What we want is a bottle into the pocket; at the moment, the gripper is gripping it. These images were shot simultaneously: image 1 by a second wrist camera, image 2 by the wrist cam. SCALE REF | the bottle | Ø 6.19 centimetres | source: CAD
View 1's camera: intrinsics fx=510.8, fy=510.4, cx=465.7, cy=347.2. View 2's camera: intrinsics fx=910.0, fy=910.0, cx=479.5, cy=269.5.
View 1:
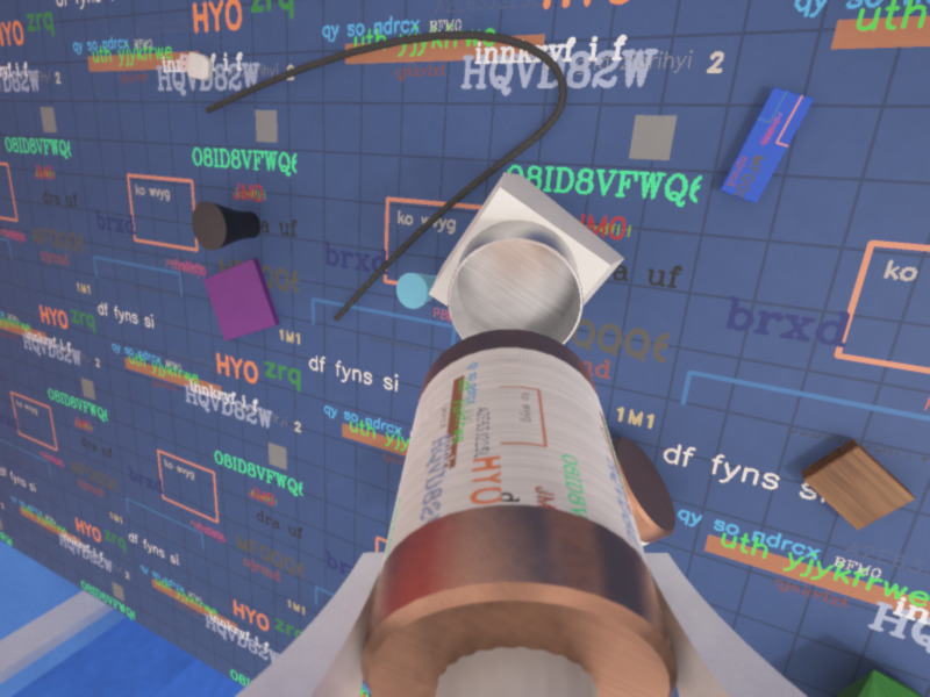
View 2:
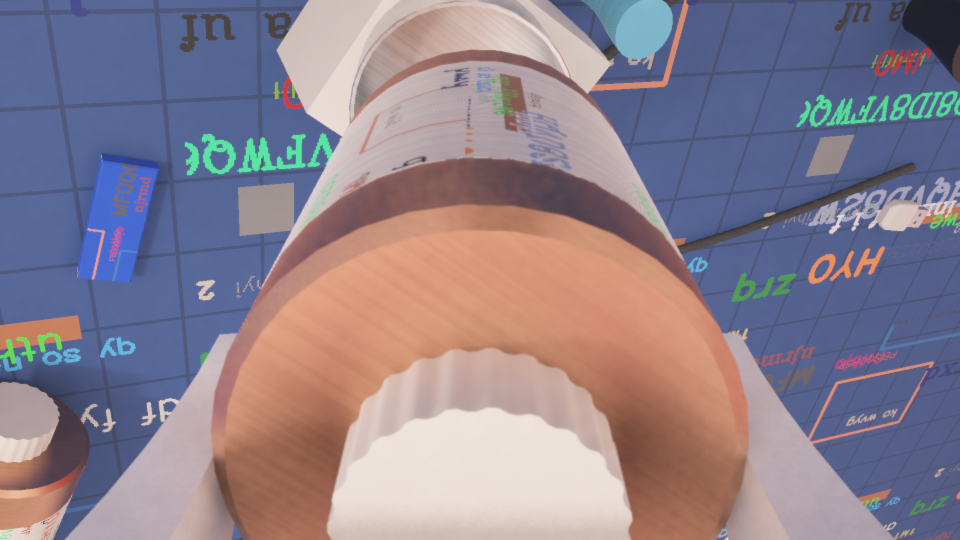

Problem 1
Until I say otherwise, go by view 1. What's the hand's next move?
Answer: Swing the bottle's tail end 3.7° left, pivoting on its leading end. Shift the bottle 0.5 mm left and 5.0 mm toward the camera. Then slide it straight in.
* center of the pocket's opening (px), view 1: [514, 304]
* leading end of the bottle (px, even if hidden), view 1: [507, 402]
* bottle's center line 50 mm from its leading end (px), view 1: [510, 511]
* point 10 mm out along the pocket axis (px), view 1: [513, 313]
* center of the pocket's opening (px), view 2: [463, 117]
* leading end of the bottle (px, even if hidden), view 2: [480, 196]
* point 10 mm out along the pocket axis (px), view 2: [465, 127]
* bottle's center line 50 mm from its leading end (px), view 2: [480, 297]
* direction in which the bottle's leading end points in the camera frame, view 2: [0.00, -0.40, 0.92]
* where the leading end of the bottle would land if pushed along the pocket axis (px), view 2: [463, 100]
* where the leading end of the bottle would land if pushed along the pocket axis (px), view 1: [514, 314]
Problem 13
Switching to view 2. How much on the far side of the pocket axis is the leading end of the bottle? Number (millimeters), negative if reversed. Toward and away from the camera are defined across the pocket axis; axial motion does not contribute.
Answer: -5.0
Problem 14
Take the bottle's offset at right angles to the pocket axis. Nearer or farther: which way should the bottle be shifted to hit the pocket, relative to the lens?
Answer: Farther
